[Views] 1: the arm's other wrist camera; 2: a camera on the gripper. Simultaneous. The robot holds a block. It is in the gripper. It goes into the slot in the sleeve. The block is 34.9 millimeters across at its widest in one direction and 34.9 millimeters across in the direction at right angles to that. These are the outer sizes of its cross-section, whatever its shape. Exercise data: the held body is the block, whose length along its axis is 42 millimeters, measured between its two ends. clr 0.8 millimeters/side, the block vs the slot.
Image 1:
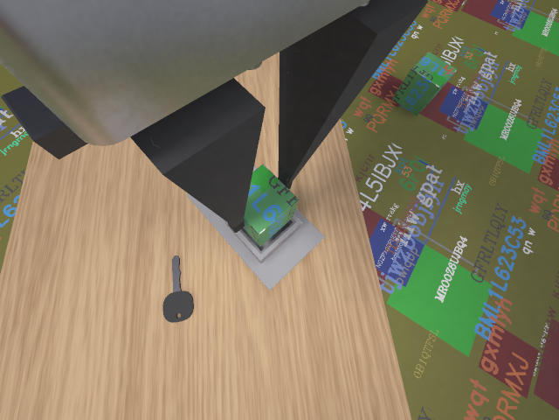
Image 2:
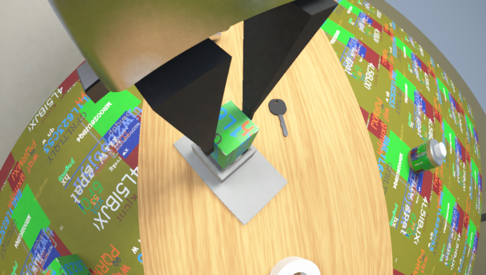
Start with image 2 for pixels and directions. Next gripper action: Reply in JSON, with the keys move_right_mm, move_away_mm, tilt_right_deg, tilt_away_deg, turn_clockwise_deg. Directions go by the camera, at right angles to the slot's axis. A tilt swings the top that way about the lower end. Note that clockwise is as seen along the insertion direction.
{"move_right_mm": -0.3, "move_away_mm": 0.4, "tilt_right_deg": 0, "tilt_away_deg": 0, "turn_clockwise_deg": 0}
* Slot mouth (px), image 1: [262, 220]
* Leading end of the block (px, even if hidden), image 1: [262, 216]
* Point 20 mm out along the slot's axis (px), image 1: [262, 212]
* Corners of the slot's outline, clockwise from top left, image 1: [232, 218], [264, 192], [293, 221], [261, 250]
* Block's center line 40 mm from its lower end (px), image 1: [261, 198]
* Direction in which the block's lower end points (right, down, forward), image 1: [-0.05, 0.32, 0.95]
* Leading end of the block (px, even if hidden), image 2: [225, 144]
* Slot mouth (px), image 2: [224, 147]
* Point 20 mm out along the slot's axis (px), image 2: [225, 140]
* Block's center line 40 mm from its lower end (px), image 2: [228, 126]
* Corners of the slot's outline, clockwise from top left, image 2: [198, 145], [225, 124], [249, 149], [222, 172]
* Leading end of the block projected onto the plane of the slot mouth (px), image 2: [224, 147]
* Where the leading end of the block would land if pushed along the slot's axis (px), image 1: [262, 219]
